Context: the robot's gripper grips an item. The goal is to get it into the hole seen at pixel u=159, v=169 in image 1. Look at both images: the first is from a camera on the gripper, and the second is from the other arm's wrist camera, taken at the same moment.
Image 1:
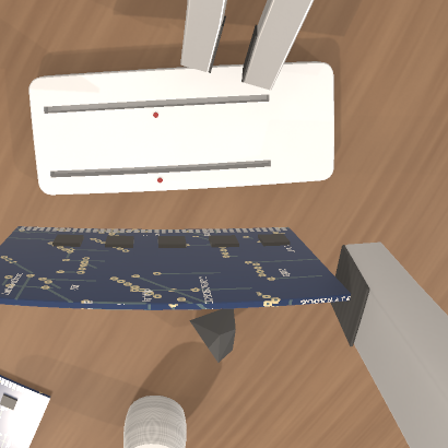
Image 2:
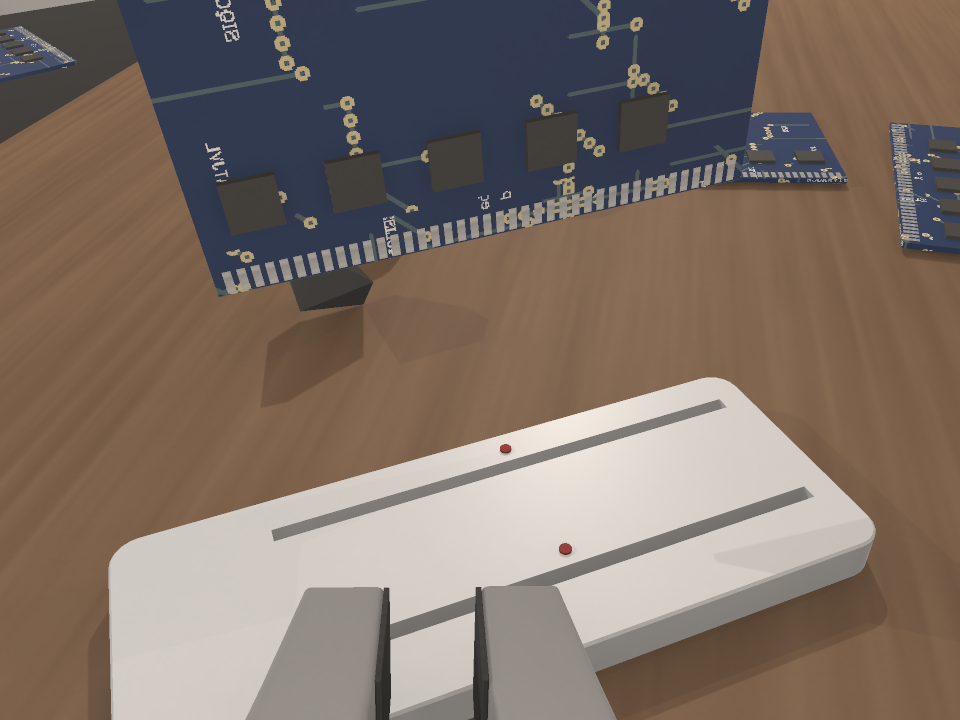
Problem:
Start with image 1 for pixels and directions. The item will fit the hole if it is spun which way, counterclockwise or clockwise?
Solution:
counterclockwise

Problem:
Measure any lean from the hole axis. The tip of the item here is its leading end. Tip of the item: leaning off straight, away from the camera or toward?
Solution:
Away

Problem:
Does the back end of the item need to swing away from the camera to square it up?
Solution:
Yes

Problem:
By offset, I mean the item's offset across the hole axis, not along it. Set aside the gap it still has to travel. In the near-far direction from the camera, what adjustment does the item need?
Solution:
Move it nearer the camera.

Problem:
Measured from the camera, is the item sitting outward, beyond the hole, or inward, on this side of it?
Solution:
Outward

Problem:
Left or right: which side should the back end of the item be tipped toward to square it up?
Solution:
Left

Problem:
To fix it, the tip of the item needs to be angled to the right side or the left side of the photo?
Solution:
It needs to be angled to the right side.
